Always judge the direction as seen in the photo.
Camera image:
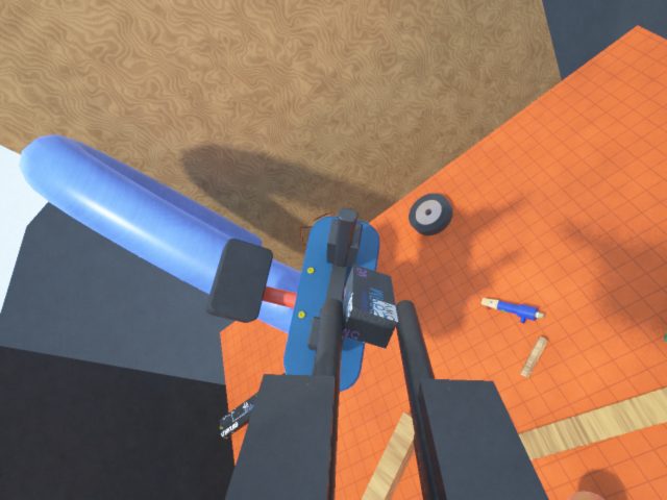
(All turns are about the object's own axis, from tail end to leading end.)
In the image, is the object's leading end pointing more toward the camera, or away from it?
Away

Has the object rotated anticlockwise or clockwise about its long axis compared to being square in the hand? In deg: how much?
Clockwise, 18 degrees
